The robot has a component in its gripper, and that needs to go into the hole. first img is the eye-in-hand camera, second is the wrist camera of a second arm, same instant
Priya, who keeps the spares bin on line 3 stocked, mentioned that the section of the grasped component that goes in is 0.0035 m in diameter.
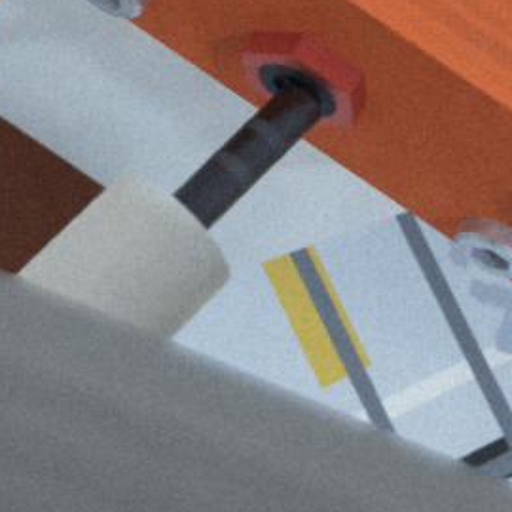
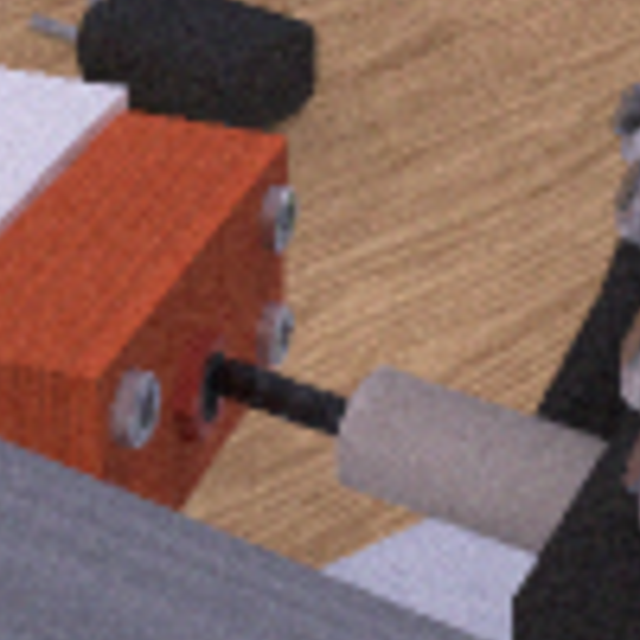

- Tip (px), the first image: (306, 97)
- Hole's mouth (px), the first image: (296, 90)
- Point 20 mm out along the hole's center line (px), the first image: (157, 322)
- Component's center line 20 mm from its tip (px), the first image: (112, 288)
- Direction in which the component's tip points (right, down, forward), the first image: [0.72, -0.65, 0.23]
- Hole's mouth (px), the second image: (213, 387)
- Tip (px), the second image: (221, 375)
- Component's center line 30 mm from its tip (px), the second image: (543, 489)
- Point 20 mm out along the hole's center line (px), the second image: (444, 431)
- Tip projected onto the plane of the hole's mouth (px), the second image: (216, 374)
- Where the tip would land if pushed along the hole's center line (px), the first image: (309, 92)
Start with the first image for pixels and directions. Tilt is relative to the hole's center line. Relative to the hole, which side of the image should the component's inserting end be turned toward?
Left
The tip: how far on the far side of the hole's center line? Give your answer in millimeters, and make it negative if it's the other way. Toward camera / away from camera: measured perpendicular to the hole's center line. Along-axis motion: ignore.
-0.7
